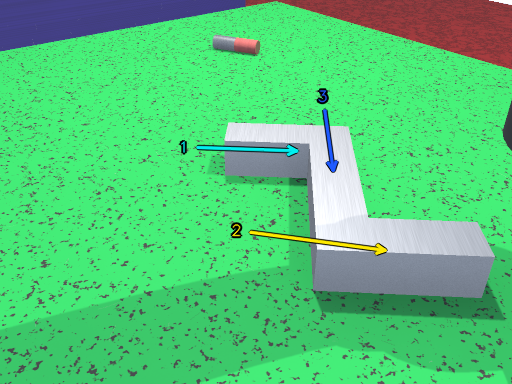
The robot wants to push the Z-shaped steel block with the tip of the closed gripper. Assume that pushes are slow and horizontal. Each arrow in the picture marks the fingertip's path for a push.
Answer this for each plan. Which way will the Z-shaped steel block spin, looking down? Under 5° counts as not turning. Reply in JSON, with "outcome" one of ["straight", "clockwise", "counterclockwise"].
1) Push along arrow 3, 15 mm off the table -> {"outcome": "straight"}
